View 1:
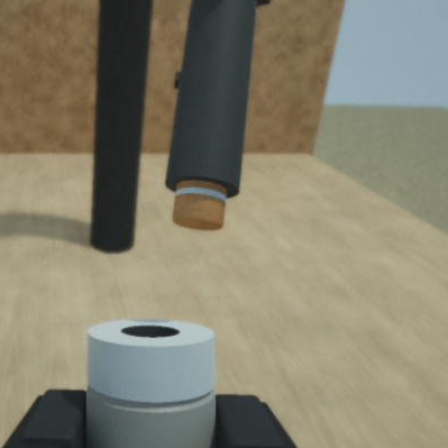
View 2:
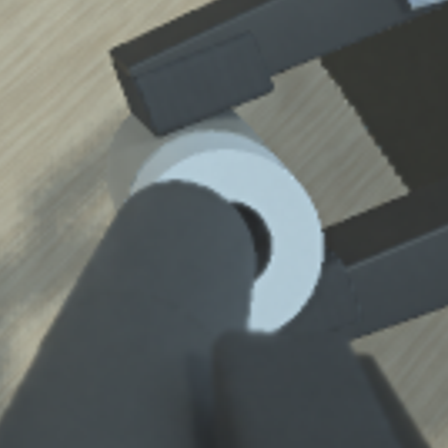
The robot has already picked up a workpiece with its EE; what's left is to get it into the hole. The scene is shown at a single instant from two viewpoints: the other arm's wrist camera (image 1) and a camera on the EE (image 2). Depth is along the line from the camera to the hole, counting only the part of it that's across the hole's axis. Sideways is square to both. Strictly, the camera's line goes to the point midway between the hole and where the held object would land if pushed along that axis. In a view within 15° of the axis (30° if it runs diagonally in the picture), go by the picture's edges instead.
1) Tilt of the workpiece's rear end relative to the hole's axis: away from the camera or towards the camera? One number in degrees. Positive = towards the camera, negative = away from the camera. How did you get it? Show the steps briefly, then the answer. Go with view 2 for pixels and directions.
Tip at [186, 237]
50 mm back along its center line: [136, 385]
If it were straight, that would be at [285, 438]
The difference has a component of 109.2 px towards the camera
At about 12.97 px/mm, that's 109.2 / 12.97 = 8.4 mm
Its rear end leans asin(8.4 / 50) = 10° that way, so its tip points away from the camera
=> +10
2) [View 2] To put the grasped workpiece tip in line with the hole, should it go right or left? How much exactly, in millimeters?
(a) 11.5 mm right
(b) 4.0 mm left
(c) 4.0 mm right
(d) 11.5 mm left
c
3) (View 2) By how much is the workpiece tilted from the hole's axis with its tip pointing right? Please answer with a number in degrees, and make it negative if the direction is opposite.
+10
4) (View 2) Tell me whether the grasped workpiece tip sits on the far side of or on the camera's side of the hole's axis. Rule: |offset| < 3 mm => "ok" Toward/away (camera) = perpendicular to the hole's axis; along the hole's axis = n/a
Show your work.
View 2: tip at [186, 237], hole at [227, 245]
View 1: tip at [197, 224], hole at [150, 331]
Let g be the gap along the axis, d the offset away from view 2's camera, and s the offset to the right in view 2
s ≈ -4.0 mm
In view 2 it looks -2.9 mm out along the axis: 0.34 g + 0.94 d + 0.03 s = -2.9
In view 1 it looks 21.7 mm out along the axis: 0.98 g - 0.03 d - 0.2 s = 21.7
Solving: g = 21.0 mm, d = -10.6 mm
=> Camera's side
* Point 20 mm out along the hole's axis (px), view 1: [150, 228]
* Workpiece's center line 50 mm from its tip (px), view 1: [220, 25]
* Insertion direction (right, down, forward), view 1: [-0.01, 0.99, -0.11]
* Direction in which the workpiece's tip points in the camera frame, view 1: [-0.16, 0.94, -0.29]
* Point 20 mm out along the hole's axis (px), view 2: [259, 300]
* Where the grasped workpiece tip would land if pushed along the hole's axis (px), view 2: [161, 187]
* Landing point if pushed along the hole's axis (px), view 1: [198, 326]
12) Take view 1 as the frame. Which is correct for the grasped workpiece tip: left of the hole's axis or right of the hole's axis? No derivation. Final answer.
Right
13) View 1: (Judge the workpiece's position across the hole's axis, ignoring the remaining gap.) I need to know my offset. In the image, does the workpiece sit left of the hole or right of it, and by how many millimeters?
Right of it, 9.7 mm
